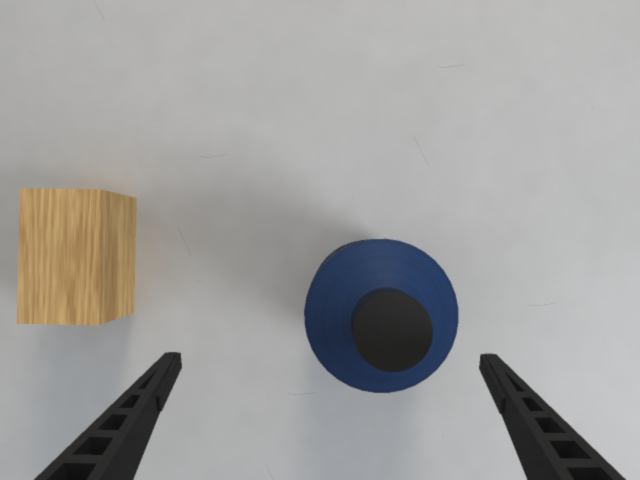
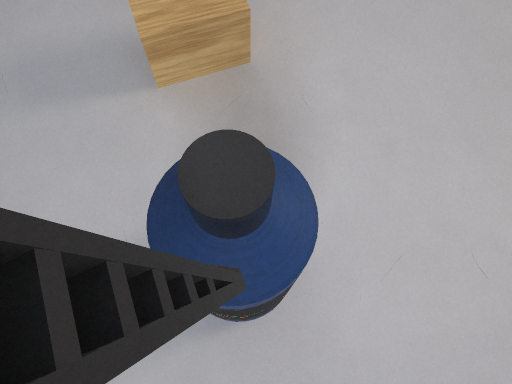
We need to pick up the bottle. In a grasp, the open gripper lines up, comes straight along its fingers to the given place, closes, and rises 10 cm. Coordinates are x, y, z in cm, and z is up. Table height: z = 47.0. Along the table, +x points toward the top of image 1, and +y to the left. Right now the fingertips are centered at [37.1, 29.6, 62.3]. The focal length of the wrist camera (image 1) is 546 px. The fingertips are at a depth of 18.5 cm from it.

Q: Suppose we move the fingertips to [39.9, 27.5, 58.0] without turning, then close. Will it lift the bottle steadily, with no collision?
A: Yes
